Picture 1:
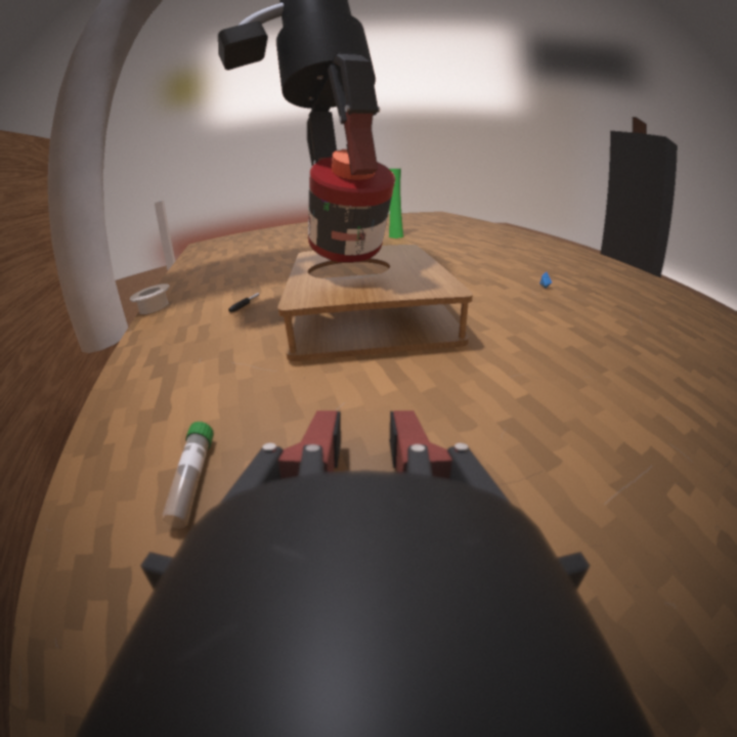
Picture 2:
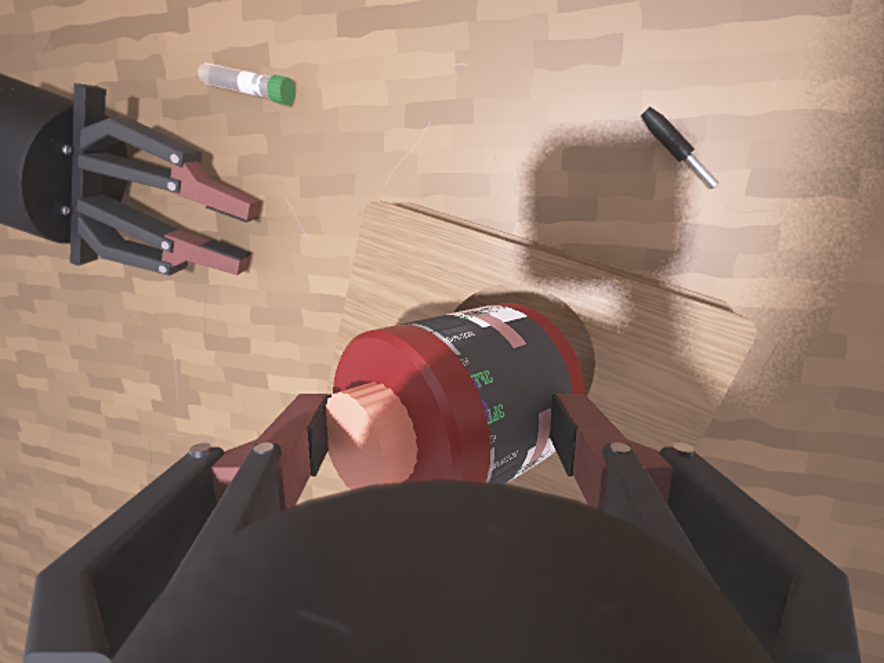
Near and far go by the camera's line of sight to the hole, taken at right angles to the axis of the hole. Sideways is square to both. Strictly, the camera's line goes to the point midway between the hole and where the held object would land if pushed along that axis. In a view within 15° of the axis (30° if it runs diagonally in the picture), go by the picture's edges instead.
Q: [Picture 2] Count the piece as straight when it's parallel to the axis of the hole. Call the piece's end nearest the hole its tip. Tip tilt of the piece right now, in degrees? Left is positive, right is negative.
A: -24.8°
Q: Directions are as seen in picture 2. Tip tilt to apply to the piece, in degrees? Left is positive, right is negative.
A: +24.8°
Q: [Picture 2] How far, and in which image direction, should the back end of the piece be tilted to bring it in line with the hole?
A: 24.8° to the right
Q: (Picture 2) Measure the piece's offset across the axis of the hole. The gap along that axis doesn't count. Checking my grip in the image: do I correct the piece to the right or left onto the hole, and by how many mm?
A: Left, 5.1 mm
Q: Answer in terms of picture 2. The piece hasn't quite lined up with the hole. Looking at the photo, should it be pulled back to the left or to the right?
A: It should be pulled back to the left.
